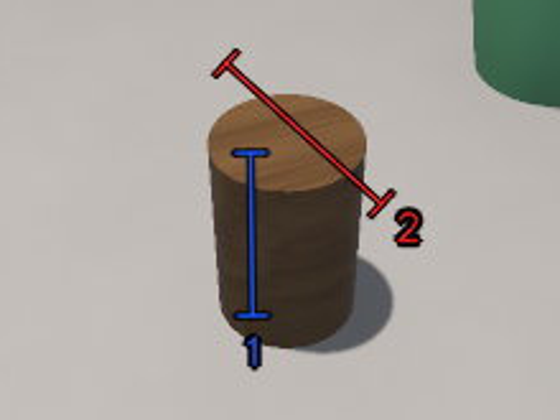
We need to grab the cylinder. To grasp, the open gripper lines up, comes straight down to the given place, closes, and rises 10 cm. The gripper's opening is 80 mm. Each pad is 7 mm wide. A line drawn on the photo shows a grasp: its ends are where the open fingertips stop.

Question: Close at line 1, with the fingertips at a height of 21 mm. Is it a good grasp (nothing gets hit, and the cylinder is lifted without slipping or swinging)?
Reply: Yes
